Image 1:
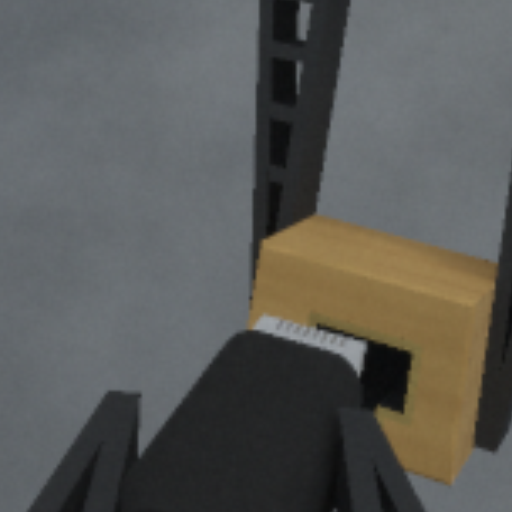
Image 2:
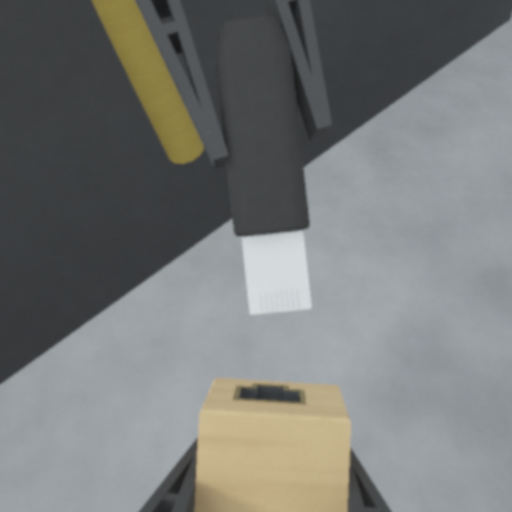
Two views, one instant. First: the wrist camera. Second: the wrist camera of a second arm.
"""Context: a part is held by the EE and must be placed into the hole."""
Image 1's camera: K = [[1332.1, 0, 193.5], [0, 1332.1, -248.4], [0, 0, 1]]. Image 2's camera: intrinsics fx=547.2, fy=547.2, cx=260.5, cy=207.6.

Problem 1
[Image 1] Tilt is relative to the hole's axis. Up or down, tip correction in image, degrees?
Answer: Down 2°
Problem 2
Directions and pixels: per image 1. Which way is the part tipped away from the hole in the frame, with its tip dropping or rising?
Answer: rising
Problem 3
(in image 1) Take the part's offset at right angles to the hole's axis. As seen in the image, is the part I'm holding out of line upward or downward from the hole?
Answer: upward
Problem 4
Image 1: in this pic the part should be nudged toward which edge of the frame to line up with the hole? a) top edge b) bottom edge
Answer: b
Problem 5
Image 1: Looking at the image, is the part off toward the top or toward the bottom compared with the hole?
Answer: It's off toward the top of the image.
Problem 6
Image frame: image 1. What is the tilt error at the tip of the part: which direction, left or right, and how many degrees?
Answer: Left, 9°
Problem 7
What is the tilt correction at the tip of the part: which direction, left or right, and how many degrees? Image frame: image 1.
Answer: Right, 9°
